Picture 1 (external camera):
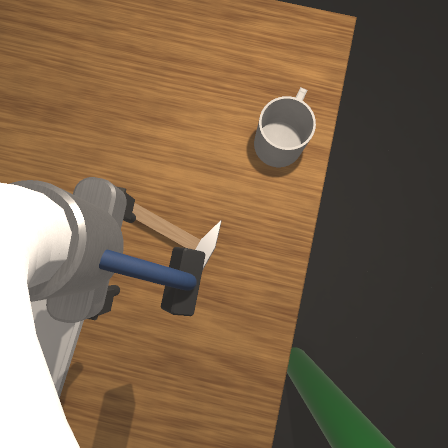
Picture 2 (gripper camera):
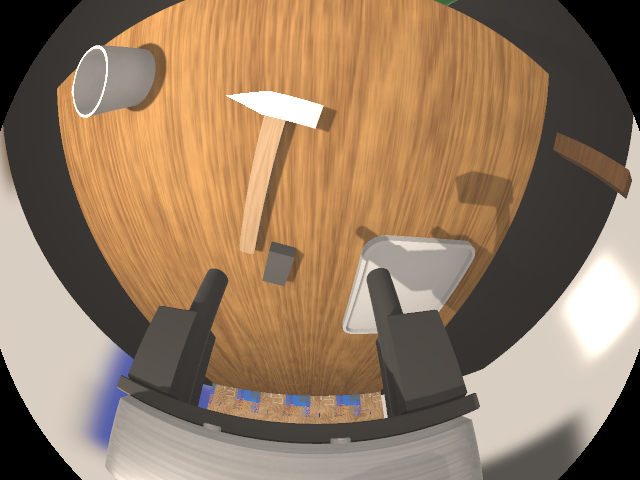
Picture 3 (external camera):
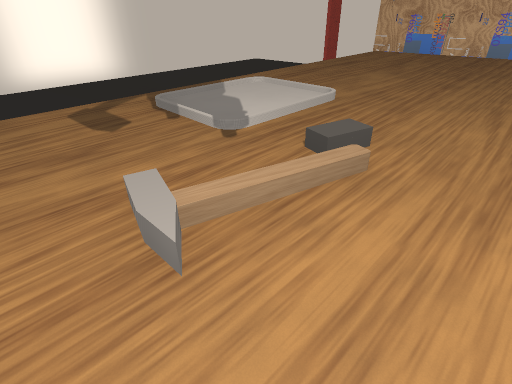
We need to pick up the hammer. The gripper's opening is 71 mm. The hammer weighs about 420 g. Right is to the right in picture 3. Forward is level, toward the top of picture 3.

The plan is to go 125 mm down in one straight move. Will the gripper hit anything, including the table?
No
